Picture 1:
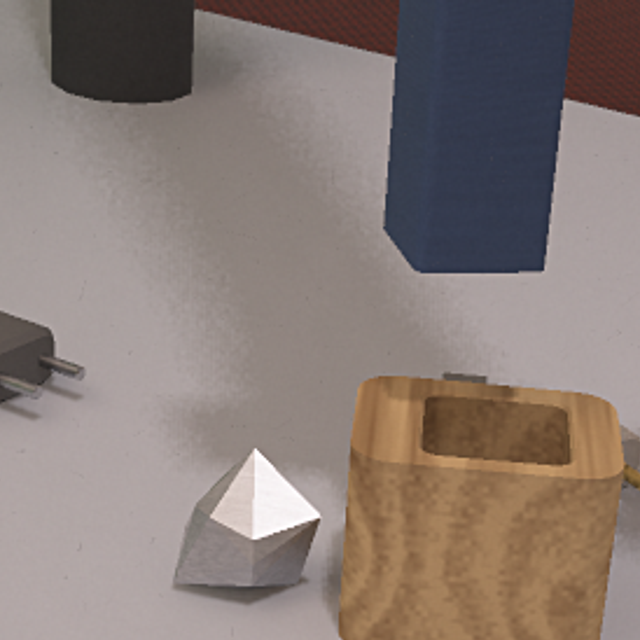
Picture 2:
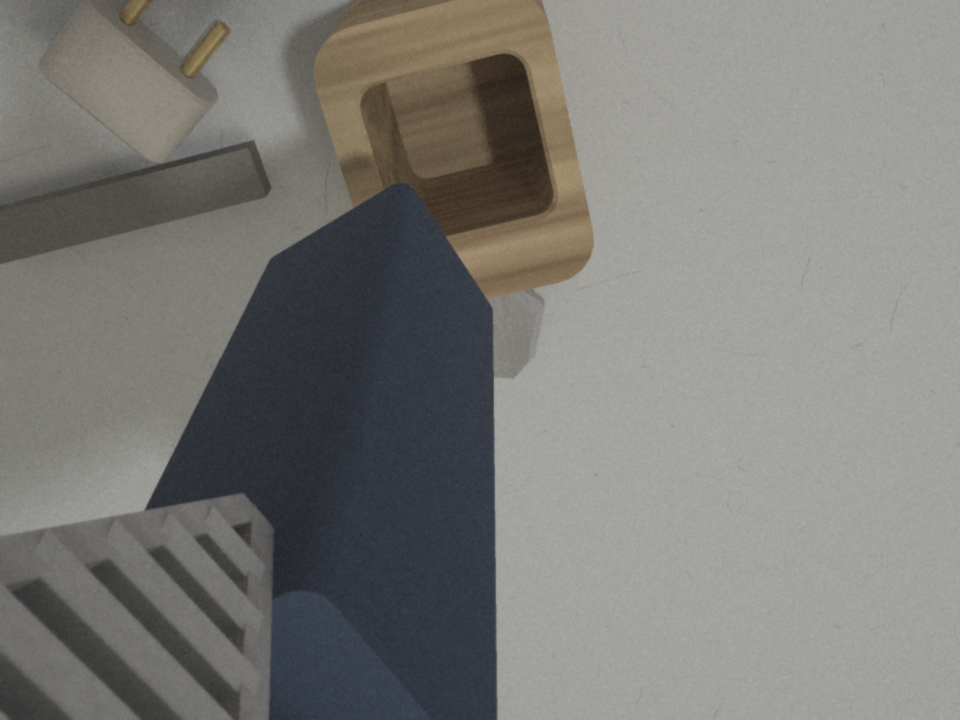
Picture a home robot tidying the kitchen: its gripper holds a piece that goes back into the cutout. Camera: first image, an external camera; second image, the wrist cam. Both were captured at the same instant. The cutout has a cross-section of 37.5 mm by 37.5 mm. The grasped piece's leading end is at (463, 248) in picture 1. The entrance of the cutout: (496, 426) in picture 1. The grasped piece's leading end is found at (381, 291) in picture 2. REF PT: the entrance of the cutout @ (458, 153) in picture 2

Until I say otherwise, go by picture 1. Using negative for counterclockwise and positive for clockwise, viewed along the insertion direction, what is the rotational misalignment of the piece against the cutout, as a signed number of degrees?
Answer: -17.4°

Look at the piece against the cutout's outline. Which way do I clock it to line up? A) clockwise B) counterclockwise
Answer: A

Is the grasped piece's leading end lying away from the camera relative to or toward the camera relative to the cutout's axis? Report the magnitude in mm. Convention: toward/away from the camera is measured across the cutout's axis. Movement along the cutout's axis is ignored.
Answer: away, 17.4 mm

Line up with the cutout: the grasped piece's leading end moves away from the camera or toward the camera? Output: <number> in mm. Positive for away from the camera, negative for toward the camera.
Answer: -17.4
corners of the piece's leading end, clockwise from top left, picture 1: (380, 225), (506, 225), (547, 272), (416, 274)
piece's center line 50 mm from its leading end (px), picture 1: (481, 51)
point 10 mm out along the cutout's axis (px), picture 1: (500, 391)
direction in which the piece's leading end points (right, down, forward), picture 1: [-0.13, 0.87, 0.47]
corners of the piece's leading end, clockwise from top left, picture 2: (260, 264), (405, 176), (499, 317), (358, 394)
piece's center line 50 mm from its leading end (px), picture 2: (351, 419)
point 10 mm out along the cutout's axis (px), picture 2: (457, 166)
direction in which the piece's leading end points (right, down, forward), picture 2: [0.01, -0.45, 0.89]
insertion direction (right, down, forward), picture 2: [0.01, -0.45, 0.89]
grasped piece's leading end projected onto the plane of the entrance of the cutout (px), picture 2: (396, 222)
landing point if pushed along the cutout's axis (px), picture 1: (449, 393)

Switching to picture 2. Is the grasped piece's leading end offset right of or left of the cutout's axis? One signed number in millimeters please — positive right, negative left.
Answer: -11.2

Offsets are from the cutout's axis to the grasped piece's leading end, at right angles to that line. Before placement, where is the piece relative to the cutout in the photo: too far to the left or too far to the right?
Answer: It's too far to the left.
